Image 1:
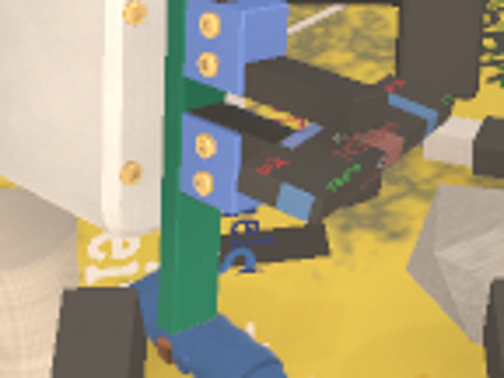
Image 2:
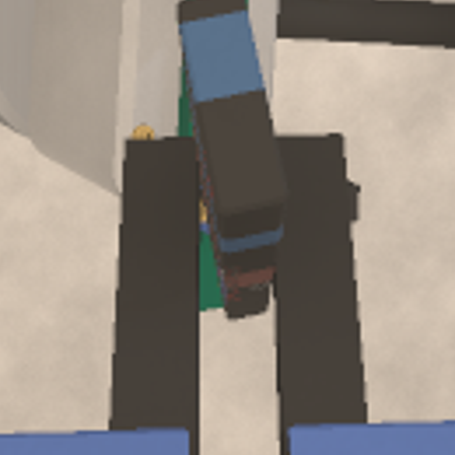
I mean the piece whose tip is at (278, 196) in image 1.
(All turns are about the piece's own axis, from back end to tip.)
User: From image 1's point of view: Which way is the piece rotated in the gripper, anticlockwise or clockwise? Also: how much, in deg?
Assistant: 11° clockwise
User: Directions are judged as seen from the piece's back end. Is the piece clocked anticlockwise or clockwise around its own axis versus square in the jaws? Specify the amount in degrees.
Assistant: 11° anticlockwise
